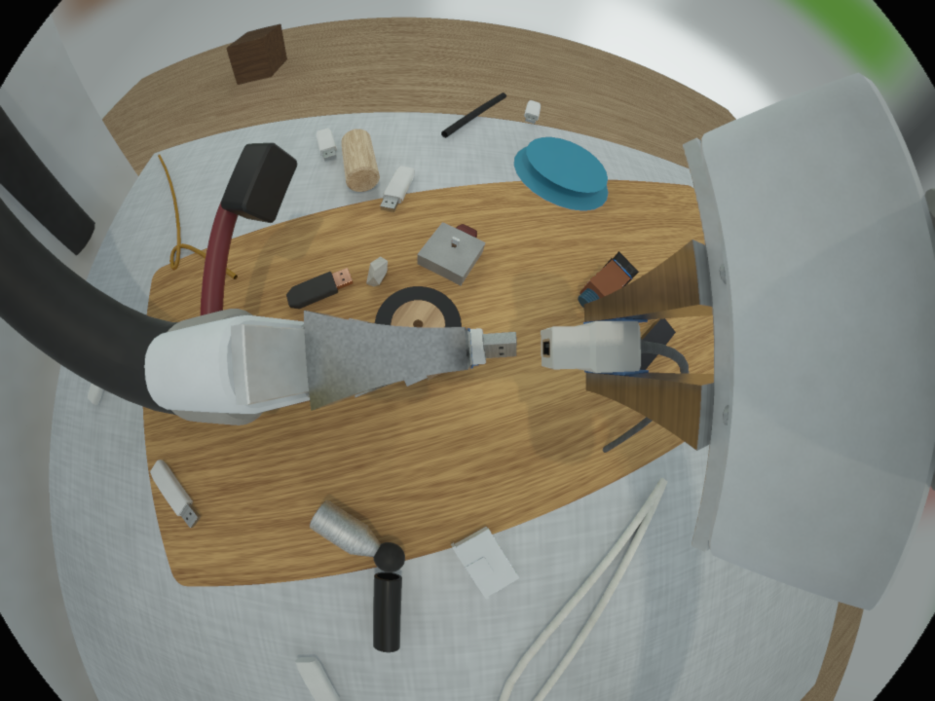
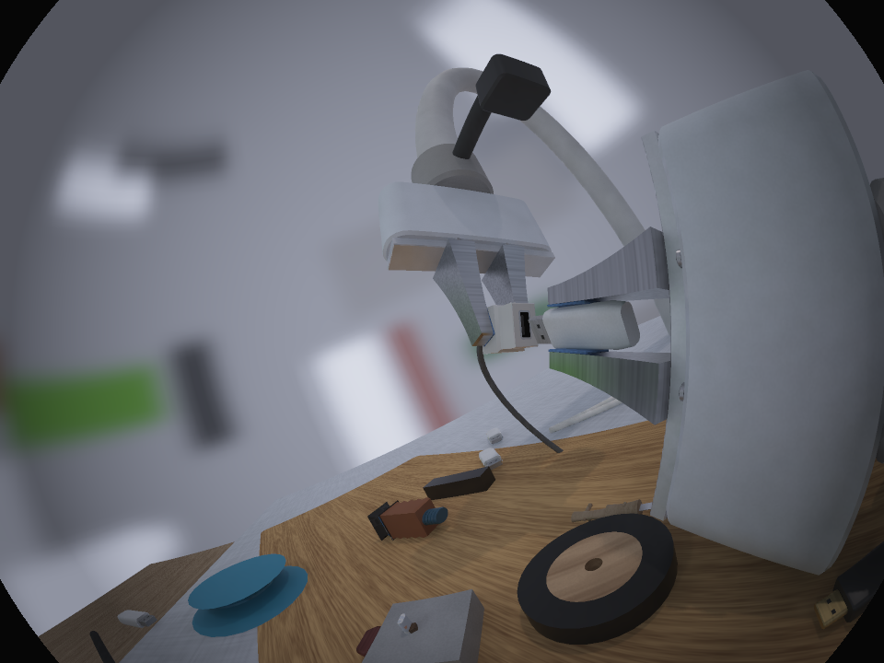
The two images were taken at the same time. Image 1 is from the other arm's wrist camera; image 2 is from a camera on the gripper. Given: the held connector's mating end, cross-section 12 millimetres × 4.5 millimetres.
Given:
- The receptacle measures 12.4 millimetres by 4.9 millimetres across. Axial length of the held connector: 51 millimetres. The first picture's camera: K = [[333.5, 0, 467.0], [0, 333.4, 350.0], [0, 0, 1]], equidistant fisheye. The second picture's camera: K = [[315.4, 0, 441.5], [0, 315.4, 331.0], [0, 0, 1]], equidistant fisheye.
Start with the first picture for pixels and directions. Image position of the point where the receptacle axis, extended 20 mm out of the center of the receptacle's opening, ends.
[491, 349]
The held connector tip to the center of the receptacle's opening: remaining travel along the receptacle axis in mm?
10 mm
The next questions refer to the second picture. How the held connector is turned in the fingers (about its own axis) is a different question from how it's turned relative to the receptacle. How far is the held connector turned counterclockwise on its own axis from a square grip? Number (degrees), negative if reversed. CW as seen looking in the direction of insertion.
26
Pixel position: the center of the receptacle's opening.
[525, 324]
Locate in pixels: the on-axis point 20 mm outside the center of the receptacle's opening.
[551, 318]
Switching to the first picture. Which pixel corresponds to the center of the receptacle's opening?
[546, 348]
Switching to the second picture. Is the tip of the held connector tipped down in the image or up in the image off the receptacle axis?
up
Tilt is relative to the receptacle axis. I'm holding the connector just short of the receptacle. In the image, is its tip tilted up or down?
Up
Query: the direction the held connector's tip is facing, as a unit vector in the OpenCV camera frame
[-0.38, 0.03, 0.93]
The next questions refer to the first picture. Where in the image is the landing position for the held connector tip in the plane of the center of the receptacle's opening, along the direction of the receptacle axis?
[544, 343]
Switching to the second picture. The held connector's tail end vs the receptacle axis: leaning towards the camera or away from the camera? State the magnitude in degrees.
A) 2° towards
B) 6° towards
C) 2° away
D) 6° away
C
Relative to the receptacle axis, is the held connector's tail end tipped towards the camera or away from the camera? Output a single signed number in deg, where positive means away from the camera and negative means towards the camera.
2
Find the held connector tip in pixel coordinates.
[536, 330]
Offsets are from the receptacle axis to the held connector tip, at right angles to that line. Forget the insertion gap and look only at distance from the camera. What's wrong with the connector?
Too close to the camera.
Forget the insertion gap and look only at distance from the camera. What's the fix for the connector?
Move it away from the camera.
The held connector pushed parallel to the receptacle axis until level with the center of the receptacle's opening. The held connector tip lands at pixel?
[523, 332]
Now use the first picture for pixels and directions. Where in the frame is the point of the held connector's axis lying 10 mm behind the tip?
[489, 346]
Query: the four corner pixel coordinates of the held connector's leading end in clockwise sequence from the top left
[515, 331], [516, 342], [516, 356], [516, 346]
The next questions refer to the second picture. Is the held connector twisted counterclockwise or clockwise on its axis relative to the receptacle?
counterclockwise
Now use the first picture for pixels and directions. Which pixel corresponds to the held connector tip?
[516, 344]
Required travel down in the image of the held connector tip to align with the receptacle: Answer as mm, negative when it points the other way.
2
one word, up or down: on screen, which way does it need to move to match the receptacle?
down
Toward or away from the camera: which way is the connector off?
Away from the camera
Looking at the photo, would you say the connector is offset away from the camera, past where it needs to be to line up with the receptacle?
Yes
